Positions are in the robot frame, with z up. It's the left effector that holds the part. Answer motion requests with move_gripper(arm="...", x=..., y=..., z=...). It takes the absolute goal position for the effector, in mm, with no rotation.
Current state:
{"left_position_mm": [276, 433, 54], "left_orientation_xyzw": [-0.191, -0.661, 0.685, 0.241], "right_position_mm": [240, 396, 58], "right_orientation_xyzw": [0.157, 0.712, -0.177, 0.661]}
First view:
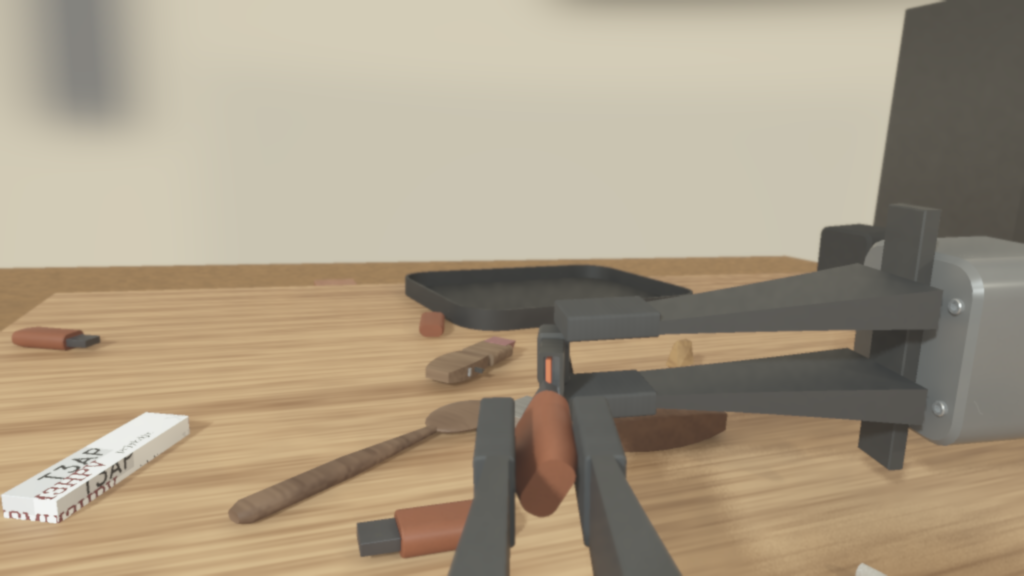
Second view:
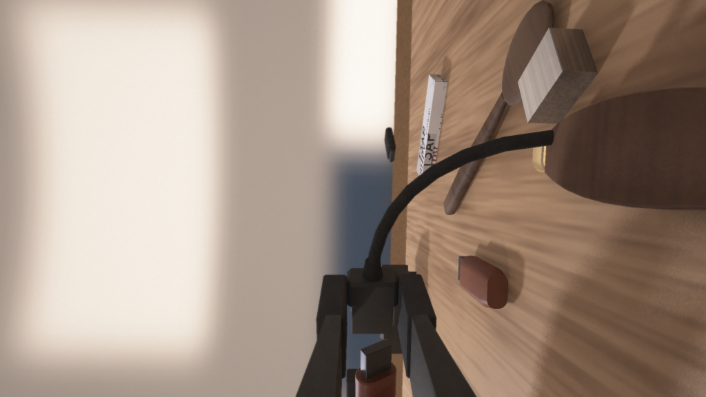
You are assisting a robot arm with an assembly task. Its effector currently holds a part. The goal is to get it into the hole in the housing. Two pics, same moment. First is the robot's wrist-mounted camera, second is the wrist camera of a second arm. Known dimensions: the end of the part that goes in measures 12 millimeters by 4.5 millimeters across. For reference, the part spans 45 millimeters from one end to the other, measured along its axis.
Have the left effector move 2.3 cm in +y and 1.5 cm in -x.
move_gripper(arm="left", x=261, y=456, z=54)
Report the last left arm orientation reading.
[-0.191, -0.661, 0.685, 0.241]
